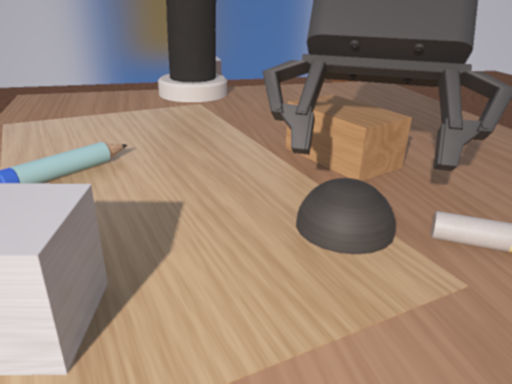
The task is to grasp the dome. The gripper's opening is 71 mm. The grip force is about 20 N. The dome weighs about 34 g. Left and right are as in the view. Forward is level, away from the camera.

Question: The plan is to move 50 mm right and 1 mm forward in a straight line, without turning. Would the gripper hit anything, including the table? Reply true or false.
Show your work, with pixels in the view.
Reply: Path of the gripper's tip: [370, 159] to [456, 160]
Height above the table: 44 mm to 44 mm
Nothing is in the way.
Answer: false
